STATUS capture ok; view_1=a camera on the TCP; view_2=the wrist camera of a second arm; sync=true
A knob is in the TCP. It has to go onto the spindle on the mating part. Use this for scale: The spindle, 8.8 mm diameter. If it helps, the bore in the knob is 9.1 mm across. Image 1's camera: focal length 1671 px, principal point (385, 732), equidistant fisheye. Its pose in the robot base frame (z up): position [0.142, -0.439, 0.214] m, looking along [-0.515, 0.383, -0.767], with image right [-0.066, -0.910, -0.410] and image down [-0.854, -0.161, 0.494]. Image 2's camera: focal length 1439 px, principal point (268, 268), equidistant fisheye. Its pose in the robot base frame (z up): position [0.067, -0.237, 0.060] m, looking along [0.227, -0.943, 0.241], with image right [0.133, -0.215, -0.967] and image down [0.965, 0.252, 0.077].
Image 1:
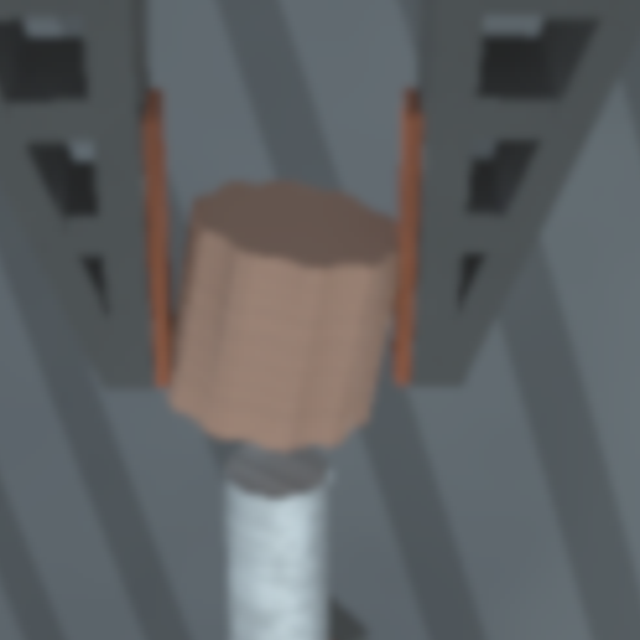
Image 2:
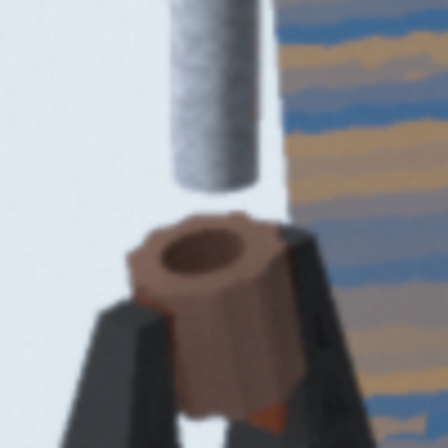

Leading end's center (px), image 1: (266, 396)
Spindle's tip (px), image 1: (277, 468)
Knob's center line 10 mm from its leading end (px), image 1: (287, 287)
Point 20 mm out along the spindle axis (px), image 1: (275, 264)
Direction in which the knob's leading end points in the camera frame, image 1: [-0.20, 0.75, 0.64]
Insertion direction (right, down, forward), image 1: [-0.03, 0.70, 0.71]
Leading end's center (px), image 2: (203, 251)
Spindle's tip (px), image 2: (216, 176)
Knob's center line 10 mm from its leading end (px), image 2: (220, 331)
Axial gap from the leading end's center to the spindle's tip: 8 mm
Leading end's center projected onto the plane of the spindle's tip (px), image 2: (202, 176)
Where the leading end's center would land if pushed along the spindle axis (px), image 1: (267, 476)

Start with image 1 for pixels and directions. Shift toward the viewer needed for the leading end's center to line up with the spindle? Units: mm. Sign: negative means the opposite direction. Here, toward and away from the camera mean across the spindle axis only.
-1

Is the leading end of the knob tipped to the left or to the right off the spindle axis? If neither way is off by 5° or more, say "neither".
Left

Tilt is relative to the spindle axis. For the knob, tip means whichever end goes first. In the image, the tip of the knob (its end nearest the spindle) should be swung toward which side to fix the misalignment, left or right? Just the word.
right

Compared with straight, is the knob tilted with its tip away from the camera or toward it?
It's tilted with its tip toward the camera.

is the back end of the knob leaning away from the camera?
yes
